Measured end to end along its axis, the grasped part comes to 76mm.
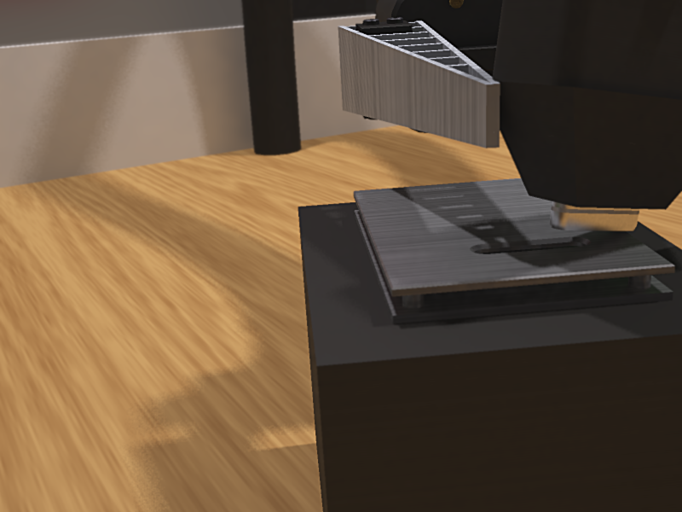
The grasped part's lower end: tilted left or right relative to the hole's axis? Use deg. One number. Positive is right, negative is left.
-7.2
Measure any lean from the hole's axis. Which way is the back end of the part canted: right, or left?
It's canted right.
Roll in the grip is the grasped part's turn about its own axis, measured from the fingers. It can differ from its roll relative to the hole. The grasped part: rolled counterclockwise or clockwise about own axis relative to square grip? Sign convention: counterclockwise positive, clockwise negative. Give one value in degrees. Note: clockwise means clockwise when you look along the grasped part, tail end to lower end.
24.1
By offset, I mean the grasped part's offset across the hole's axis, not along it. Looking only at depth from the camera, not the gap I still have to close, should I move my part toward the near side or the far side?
Toward the near side.
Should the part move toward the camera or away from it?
toward
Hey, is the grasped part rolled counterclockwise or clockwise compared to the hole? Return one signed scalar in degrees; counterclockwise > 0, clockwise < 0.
23.7
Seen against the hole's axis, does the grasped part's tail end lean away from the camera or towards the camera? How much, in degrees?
Away, 8.7°
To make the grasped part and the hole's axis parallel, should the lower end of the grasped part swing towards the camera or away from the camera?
Away
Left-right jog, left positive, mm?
14.9 mm
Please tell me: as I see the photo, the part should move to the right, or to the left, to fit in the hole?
To the left
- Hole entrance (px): [530, 245]
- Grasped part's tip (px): [593, 228]
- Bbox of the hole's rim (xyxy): [472, 237, 589, 253]
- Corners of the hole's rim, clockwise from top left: [472, 246], [580, 237], [589, 244], [478, 253]
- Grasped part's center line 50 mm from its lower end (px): [627, 19]
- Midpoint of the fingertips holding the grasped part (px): [626, 106]
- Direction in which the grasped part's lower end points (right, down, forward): [-0.10, 0.97, 0.20]
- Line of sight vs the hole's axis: 72.2°
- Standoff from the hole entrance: 2.6 mm
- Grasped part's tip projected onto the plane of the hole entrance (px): [592, 238]
